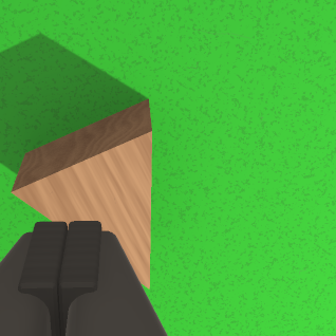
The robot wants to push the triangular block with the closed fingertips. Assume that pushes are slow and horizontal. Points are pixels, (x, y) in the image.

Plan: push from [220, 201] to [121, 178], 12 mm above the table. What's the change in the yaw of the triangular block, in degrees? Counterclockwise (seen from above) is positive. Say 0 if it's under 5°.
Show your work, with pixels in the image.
In the image, it goes mostly left.
The center of mass is at [106, 185]. Projected to the push's height, it's at [106, 177].
The push's line passes through the center of mass.
Pushing left, through the center of mass, slides it with almost no turn.
Answer: 0
